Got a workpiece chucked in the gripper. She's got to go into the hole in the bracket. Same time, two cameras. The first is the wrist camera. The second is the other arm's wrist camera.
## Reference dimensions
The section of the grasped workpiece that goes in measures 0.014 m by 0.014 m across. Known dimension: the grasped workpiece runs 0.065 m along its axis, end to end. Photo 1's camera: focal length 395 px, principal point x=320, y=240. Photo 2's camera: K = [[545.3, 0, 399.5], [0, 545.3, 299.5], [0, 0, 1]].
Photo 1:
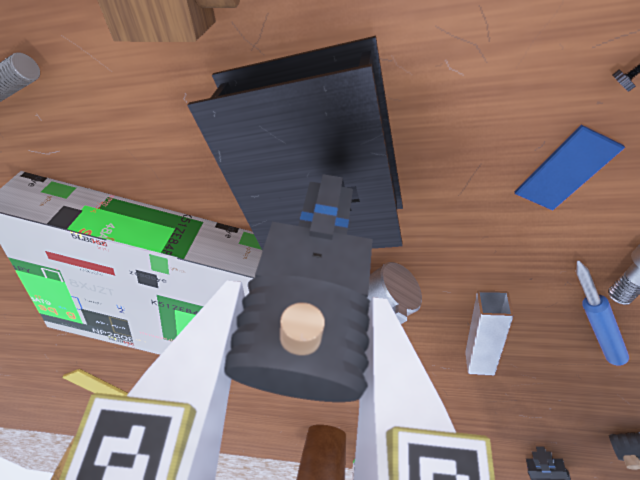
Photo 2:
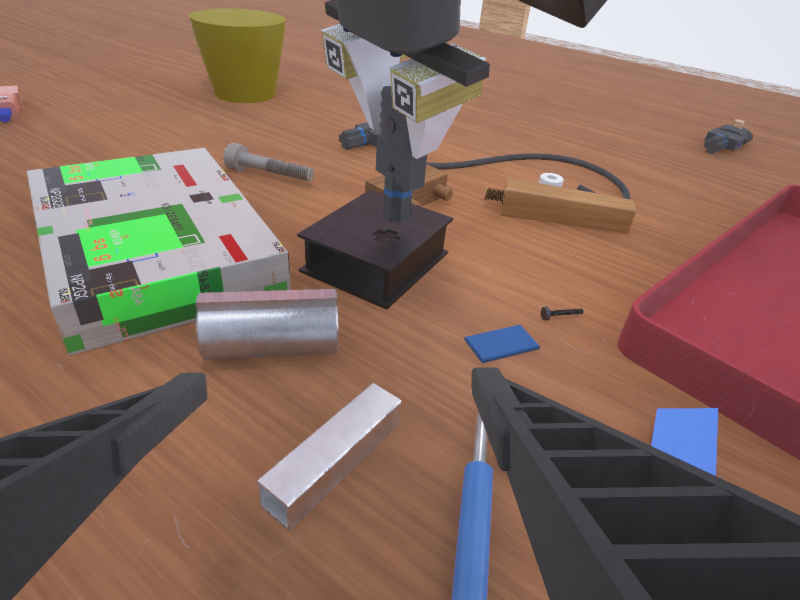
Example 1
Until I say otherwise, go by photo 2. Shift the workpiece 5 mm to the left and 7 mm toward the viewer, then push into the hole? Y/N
No. Turn the workpiece 21° anticlockwise, as seen from its rear end. Then make that move, and guide it straight in.
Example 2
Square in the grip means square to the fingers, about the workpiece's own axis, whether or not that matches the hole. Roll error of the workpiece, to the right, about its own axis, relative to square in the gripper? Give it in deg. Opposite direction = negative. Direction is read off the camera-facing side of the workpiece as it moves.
0
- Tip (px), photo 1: x=330, y=192
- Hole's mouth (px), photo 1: x=337, y=196
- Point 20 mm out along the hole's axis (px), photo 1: x=330, y=235
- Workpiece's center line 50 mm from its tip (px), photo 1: x=304, y=324
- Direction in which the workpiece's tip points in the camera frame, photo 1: [0.14, -0.72, 0.68]
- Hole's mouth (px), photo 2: x=386, y=236
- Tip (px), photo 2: x=396, y=216
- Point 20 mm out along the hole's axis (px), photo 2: x=388, y=202
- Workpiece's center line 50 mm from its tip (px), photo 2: x=402, y=126
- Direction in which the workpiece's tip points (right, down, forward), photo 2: [-0.06, 0.79, 0.61]
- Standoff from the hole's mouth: 8 mm
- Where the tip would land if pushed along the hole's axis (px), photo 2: x=395, y=230
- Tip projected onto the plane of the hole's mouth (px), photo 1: x=333, y=176
